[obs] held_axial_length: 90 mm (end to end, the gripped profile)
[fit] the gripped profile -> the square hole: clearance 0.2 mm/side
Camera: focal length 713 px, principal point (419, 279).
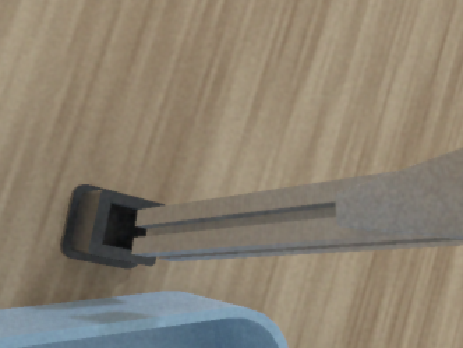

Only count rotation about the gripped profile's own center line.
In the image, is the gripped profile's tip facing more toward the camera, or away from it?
Away

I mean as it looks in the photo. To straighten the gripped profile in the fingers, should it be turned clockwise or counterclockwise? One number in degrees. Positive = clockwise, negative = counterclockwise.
-13.1

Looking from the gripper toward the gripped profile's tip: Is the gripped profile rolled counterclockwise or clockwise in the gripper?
Clockwise

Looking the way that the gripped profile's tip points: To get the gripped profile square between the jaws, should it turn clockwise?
No

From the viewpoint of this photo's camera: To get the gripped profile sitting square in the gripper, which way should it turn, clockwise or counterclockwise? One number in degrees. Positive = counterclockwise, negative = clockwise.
13.1
